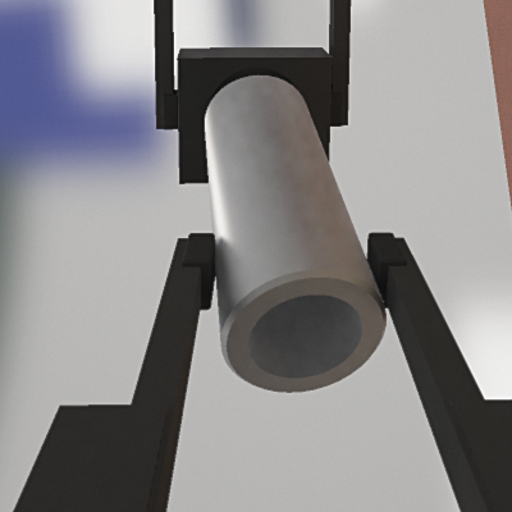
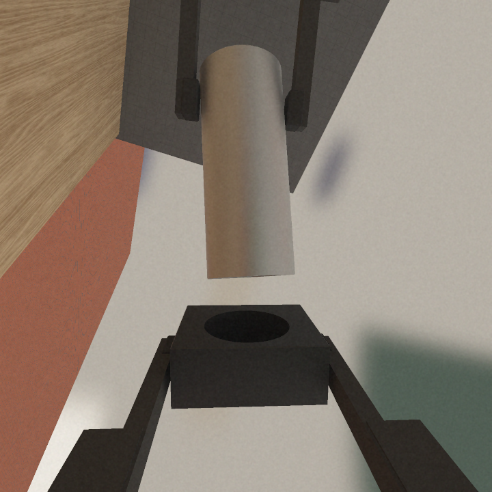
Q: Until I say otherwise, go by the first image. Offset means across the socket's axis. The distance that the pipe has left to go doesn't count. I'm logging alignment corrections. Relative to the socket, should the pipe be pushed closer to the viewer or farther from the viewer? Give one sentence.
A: It should be pushed farther from the viewer.
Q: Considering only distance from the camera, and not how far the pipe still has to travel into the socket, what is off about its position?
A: It is too close to the camera
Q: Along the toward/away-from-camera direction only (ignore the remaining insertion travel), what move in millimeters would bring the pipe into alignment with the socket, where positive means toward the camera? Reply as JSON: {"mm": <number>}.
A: {"mm": -4}
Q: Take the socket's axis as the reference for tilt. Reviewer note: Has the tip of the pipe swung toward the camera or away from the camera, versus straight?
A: The tip has swung 14.2° toward the camera.
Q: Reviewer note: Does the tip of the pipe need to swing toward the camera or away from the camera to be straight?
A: The tip needs to swing 14.2° away from the camera.
